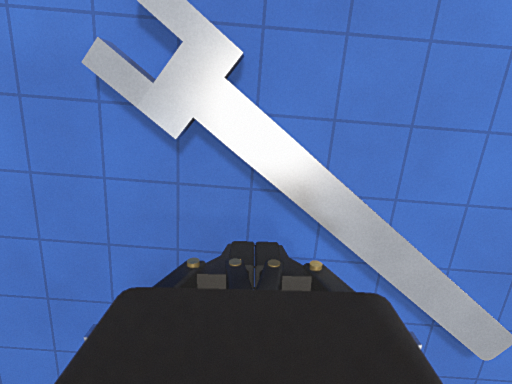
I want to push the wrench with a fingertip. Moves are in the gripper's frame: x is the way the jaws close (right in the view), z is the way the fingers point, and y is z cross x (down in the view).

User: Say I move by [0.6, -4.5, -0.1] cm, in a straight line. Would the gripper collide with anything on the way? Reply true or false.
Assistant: true

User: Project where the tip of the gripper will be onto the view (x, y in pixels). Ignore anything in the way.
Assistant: [273, 165]

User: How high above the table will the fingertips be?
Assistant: 0.6 cm

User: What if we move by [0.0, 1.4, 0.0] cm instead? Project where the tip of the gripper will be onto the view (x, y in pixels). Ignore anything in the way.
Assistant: [253, 293]
